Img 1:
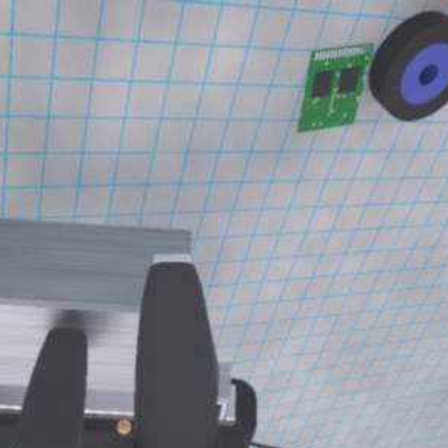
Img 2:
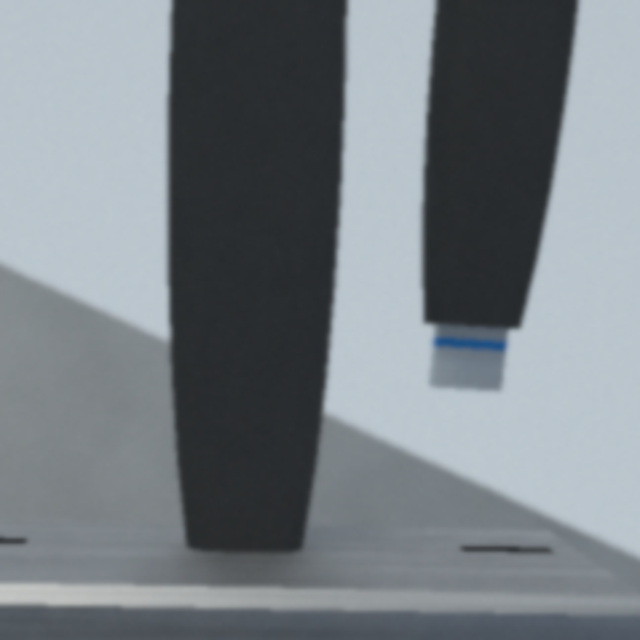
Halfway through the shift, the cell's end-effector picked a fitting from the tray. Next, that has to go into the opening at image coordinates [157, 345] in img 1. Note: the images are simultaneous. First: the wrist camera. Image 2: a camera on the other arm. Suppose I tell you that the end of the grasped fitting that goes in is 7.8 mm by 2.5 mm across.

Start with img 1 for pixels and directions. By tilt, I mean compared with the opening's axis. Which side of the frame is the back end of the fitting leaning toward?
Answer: Right
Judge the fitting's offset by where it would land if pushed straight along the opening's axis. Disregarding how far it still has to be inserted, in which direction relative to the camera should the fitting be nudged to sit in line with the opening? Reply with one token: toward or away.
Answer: away
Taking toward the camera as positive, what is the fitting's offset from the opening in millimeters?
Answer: 36 mm
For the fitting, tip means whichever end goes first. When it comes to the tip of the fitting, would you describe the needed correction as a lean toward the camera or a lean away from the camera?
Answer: Toward
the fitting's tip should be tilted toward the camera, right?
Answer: yes
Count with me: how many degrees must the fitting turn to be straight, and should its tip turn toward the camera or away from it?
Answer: 1.9 degrees, toward the camera.
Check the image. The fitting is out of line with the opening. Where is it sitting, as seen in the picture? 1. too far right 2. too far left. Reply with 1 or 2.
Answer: 1
